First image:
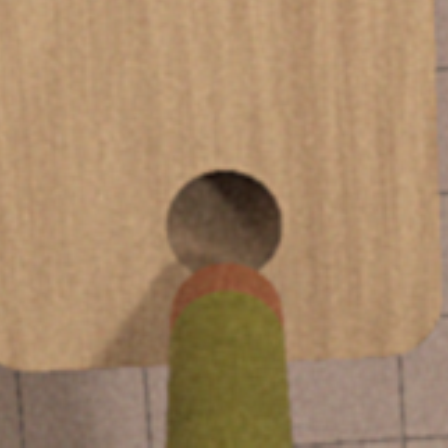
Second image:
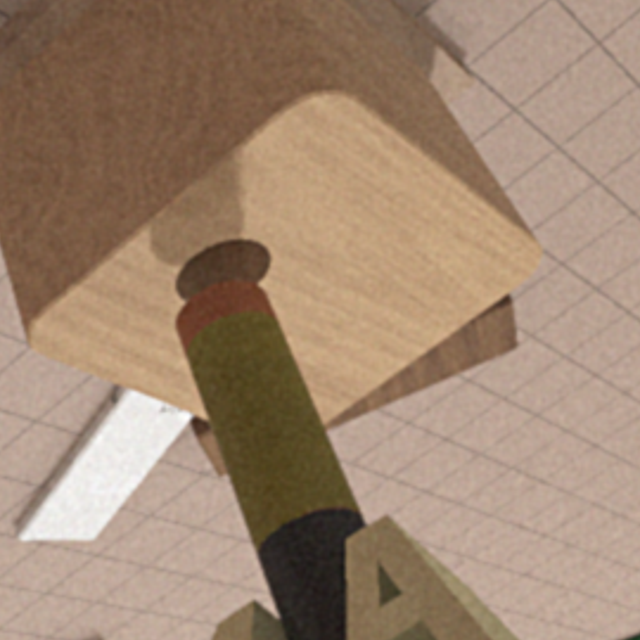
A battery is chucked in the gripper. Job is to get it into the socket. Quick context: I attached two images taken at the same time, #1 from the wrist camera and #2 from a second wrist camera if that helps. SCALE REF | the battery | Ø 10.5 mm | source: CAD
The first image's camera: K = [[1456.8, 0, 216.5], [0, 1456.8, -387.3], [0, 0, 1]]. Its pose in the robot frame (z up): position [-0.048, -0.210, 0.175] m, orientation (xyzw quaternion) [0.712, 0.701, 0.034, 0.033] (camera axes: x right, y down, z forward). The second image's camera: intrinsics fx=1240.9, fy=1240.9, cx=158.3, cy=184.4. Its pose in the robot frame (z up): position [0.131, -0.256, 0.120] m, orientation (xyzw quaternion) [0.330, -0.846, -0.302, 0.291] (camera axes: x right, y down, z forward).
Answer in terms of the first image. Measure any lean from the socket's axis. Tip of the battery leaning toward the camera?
Yes
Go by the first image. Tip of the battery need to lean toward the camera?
No
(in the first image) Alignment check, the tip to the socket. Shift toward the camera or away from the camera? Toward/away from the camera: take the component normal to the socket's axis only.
Toward
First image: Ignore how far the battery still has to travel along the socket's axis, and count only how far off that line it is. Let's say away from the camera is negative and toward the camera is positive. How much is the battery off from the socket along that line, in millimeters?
-4.5 mm
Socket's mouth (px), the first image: (224, 225)
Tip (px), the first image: (226, 312)
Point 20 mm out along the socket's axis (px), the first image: (226, 347)
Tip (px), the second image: (221, 311)
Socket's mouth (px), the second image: (223, 273)
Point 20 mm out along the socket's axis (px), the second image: (287, 418)
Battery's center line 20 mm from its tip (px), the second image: (283, 467)
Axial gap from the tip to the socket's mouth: 7.4 mm
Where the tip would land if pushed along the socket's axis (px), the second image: (199, 260)
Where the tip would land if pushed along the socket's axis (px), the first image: (225, 269)
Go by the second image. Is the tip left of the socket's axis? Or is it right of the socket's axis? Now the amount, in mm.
1.9 mm left
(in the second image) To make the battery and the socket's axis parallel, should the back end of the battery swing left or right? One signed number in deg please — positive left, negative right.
-1
